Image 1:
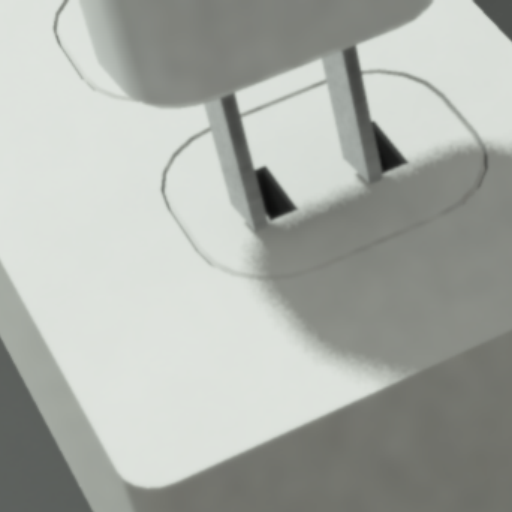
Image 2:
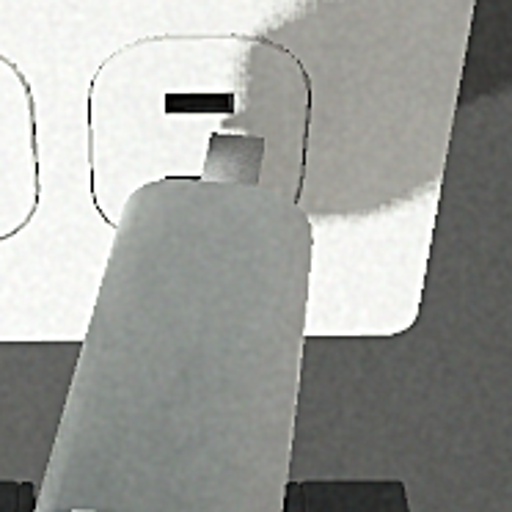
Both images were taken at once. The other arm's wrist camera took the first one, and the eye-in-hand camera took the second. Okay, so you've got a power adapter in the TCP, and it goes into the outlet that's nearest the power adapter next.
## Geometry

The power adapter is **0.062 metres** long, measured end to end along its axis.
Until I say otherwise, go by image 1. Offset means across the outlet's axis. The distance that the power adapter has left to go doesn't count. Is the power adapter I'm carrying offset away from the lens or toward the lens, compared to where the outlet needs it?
It's offset toward the lens.
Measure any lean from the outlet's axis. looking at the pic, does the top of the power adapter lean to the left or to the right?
left
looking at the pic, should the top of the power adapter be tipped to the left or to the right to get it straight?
right
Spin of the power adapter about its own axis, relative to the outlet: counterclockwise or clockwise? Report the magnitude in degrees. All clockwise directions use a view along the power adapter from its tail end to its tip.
0.4° counterclockwise
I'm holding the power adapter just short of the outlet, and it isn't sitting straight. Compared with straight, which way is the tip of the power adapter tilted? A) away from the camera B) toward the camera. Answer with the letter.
B
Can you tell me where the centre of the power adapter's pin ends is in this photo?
(307, 194)
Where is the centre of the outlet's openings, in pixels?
(323, 169)
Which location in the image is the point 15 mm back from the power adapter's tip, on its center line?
(276, 61)
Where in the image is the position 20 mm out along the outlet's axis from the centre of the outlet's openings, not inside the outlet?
(297, 10)
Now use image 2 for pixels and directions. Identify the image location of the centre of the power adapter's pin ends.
(236, 179)
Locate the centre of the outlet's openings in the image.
(198, 145)
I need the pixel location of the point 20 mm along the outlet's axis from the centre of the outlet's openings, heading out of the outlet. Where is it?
(207, 263)
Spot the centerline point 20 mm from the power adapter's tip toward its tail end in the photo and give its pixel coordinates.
(213, 296)
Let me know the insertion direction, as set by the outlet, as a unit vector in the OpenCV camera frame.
[-0.03, -0.65, 0.76]
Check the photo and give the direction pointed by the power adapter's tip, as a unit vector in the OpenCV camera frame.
[0.17, -0.63, 0.76]
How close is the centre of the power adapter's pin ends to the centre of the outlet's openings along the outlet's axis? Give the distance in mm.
1.9 mm
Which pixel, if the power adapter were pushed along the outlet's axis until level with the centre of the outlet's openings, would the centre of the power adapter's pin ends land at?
(235, 169)
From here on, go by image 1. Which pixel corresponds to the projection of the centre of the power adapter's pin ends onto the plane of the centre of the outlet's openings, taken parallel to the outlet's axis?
(309, 208)
